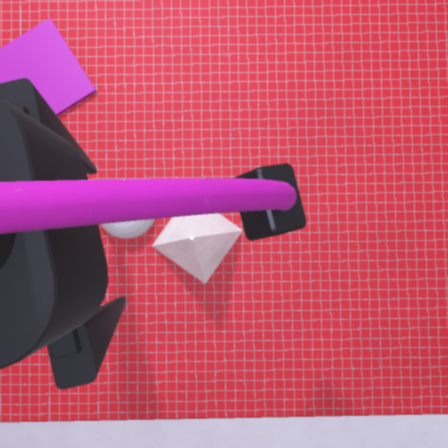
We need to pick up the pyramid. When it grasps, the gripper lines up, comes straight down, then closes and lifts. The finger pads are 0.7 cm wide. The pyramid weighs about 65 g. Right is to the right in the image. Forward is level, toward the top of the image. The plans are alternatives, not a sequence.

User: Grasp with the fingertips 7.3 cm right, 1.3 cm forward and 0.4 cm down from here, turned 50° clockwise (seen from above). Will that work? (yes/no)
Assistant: yes

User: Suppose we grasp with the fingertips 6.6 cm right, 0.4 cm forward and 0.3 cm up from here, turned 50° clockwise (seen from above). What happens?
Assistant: It's held firmly, and lifts cleanly.

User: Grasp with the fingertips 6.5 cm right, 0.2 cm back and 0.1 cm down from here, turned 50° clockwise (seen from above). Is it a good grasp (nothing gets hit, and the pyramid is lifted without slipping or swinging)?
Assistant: Yes

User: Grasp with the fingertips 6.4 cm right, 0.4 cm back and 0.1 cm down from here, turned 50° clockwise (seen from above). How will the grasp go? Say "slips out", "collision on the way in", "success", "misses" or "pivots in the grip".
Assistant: success

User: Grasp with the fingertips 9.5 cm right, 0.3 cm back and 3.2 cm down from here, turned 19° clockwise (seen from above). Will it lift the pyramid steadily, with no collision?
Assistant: No

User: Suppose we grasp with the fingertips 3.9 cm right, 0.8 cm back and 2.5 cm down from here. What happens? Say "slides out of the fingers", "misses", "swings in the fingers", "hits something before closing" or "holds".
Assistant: slides out of the fingers

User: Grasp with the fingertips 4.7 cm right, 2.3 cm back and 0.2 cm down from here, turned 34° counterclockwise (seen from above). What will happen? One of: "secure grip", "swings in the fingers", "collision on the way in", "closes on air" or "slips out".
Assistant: closes on air

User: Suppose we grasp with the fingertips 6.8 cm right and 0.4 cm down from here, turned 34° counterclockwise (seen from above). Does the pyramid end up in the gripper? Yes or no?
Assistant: Yes
